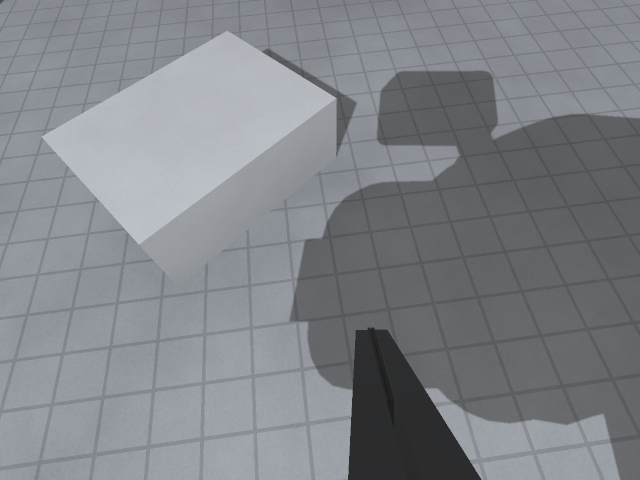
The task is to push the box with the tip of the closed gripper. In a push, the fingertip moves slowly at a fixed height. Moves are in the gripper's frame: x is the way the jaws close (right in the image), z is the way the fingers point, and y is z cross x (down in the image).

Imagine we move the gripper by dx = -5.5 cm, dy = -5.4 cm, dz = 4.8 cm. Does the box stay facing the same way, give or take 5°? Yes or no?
Yes

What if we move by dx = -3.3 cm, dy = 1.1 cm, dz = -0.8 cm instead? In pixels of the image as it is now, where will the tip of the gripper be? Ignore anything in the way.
[250, 402]

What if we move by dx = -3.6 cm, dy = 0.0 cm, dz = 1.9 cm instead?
[257, 323]

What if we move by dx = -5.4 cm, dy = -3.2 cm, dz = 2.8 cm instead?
[203, 225]

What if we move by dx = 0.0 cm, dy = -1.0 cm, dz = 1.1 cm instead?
[366, 302]

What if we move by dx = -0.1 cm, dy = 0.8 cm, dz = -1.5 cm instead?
[373, 407]

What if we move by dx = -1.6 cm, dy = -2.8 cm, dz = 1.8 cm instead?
[313, 240]
